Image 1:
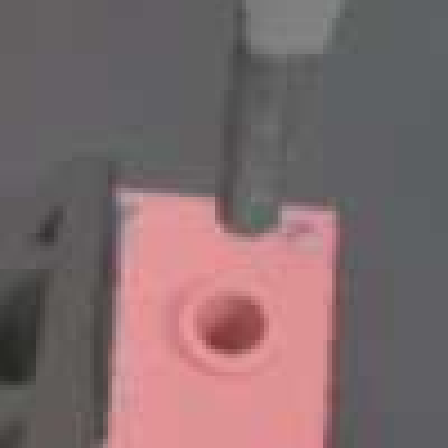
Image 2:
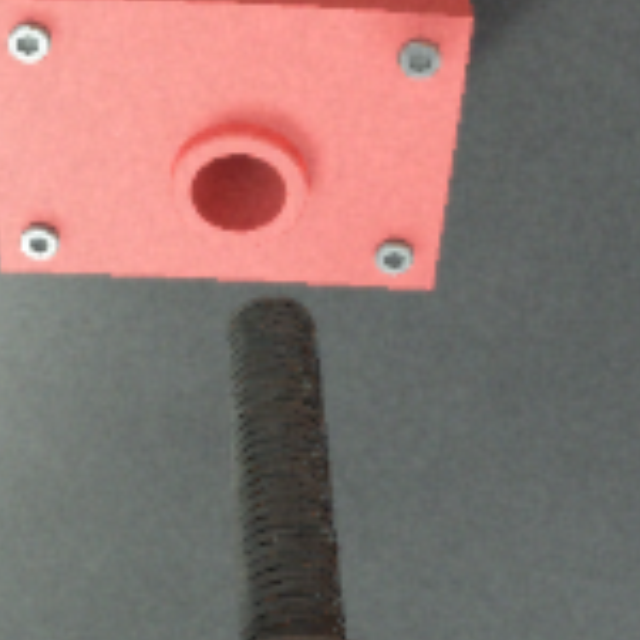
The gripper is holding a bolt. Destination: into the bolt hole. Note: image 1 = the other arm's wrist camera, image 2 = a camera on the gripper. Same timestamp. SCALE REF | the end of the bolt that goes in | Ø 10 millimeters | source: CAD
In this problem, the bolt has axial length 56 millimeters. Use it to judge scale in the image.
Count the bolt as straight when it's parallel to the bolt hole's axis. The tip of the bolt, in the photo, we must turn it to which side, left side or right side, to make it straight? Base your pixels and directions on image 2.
right
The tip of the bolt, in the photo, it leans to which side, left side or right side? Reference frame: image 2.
left
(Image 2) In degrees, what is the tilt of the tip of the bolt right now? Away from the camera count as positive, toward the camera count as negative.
-2°
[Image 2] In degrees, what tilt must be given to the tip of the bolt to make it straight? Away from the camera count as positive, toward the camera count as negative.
+2°
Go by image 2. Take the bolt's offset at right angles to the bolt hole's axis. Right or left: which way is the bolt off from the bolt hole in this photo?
It's off to the right.
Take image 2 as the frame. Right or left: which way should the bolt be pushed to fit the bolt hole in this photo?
It should be pushed to the left.
